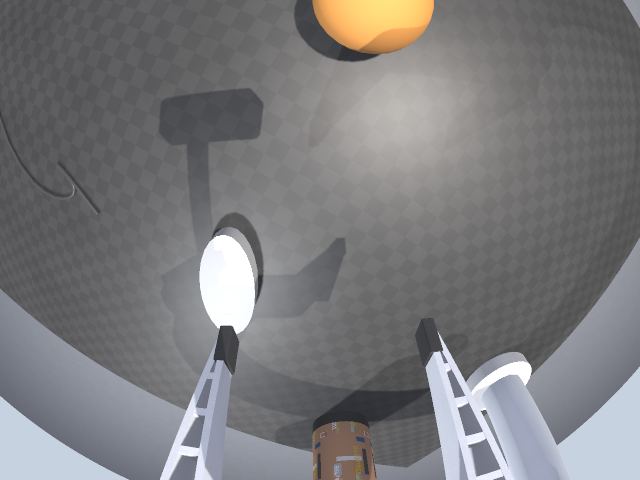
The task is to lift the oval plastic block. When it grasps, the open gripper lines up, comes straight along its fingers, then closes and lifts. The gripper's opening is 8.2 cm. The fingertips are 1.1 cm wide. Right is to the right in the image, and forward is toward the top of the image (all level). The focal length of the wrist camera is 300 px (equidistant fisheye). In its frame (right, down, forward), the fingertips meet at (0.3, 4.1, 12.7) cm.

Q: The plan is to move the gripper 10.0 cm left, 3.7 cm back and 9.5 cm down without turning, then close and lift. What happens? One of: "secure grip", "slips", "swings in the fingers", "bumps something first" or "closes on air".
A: bumps something first

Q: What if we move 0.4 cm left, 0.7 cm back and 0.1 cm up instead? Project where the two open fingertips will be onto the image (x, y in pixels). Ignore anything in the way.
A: (229, 345) and (406, 340)

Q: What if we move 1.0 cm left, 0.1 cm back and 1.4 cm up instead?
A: (208, 355) and (403, 351)
